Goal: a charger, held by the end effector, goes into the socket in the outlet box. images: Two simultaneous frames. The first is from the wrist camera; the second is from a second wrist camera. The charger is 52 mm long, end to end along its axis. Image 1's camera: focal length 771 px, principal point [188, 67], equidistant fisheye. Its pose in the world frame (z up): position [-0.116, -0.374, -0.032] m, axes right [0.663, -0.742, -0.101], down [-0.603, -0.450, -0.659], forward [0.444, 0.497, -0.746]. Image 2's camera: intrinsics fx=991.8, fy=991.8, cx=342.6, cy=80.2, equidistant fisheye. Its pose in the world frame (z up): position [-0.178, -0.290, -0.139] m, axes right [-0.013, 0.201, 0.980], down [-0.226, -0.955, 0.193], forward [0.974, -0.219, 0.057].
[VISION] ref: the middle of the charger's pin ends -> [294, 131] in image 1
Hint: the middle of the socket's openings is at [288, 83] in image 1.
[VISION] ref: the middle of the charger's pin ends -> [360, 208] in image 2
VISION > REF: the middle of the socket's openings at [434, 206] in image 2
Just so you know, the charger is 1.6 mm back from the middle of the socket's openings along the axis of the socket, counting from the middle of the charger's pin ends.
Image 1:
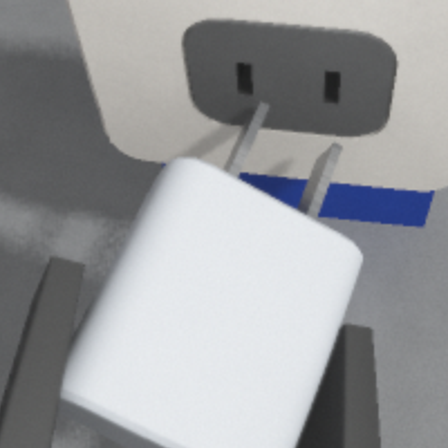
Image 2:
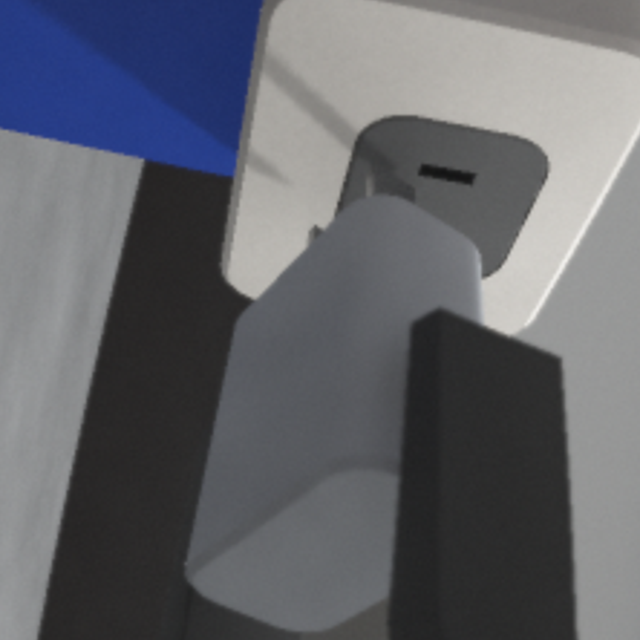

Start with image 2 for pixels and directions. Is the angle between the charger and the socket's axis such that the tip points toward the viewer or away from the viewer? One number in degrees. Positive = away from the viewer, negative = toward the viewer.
11

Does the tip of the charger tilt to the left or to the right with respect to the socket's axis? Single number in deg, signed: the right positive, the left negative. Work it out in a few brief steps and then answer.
Tip at [360, 208]
50 mm back along its center line: [331, 546]
If it were straight, that would be at [321, 588]
The difference has a component of 10.5 px to the right
At about 10.63 px/mm, that's 10.5 / 10.63 = 1.0 mm
Its rear end leans asin(1.0 / 50) = 1° that way, so its tip points to the left
=> -1

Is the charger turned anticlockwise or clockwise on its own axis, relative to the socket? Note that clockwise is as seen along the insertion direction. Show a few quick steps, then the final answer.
Across its tip, its midline runs from [340, 196] to [380, 220]
Matched to the socket, that would run from [336, 203] to [385, 213]
So it's rolled about 25° clockwise
=> clockwise

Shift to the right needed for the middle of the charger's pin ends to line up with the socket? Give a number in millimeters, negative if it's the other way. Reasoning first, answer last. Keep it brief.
Tip at [360, 208], socket at [434, 206]
Gap along the axis ≈ 1.6 mm
Pushed straight in, it lands at [361, 199]
Its miss has a component of 73.1 px to the left
Scale that way ≈ 7.79 px/mm
Offset = 73.1 / 7.79 = 9.4 mm
=> 9.4
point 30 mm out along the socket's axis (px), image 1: [254, 270]
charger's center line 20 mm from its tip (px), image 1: [247, 242]
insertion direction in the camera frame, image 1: [0.21, -0.75, 0.63]
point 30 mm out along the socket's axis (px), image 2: [426, 411]
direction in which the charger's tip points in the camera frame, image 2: [0.07, -0.51, 0.86]
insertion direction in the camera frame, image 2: [0.09, -0.67, 0.74]
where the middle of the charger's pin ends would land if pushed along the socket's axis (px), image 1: [295, 123]

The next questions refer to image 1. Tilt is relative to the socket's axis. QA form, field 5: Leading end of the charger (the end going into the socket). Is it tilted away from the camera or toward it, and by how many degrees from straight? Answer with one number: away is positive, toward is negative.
-2°
